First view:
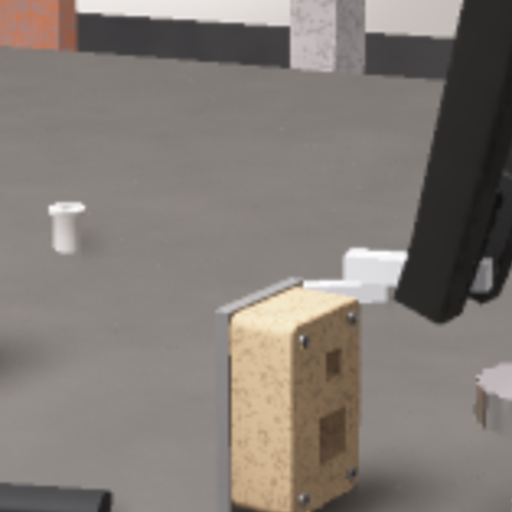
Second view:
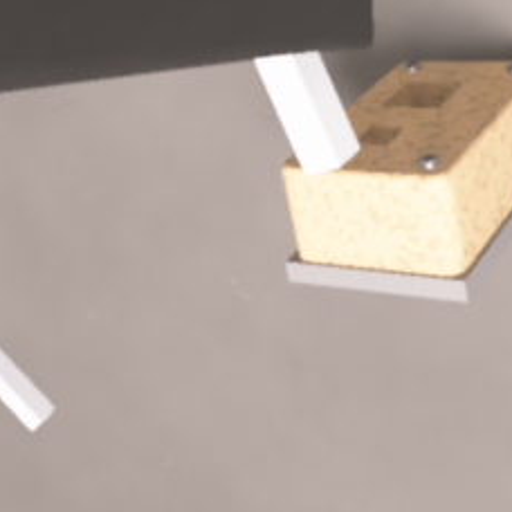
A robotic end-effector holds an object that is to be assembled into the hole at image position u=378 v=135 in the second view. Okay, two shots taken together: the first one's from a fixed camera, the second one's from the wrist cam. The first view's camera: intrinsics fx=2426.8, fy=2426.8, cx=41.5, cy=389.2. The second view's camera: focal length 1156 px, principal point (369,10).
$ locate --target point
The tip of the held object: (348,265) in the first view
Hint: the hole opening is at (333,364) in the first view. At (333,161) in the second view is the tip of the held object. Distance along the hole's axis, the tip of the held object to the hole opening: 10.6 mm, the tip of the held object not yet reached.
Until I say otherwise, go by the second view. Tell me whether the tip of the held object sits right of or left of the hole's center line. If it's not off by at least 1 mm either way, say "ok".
Left

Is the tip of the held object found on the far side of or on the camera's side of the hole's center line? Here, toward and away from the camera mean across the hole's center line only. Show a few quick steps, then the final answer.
The second view: tip at (333,161), hole at (378,135)
The first view: tip at (348,265), hole at (333,364)
Let g be the gap along the axis, d the offset away from the second view's camera, and s the offset to the right in the second view
s ≈ -9.1 mm
In the second view it looks -2.9 mm out along the axis: 0.92 g + 0.38 d + 0.01 s = -2.9
In the first view it looks -27.0 mm across the axis (down is positive): 0.6 d + 0.8 s = -27.0
Solving: g = 10.5 mm, d = -32.9 mm
Answer: Camera's side

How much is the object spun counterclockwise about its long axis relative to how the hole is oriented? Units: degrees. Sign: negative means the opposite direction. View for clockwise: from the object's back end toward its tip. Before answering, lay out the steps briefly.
Across its tip, its midline runs from (316,165) to (350,157)
Matched to the hole, that would run from (316,165) to (350,157)
So it's rolled about 0°
Answer: 0

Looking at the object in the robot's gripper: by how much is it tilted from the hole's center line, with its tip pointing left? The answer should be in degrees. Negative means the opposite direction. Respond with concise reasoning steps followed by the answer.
Tip at (333,161)
10 mm back along its center line: (310,108)
If it were straight, that would be at (322,107)
The difference has a component of 13.0 px left
At about 5.95 px/mm, that's 13.0 / 5.95 = 2.2 mm
Its back end leans asin(2.2 / 10) = 13° that way, so its tip points right
Answer: -13

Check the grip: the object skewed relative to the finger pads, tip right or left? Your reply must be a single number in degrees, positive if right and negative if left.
15

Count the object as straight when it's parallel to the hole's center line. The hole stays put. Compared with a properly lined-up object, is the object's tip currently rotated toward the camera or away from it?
The tip is rotated 8° toward the camera.
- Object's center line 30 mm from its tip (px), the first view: (456,273)
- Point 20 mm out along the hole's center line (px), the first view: (395,376)
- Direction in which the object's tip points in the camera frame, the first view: [-0.92, -0.09, 0.39]
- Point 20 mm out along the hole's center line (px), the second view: (361,42)
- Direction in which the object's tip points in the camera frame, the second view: [0.39, 0.91, 0.15]
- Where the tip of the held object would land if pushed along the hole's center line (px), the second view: (344,216)
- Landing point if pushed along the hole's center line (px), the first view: (314,259)
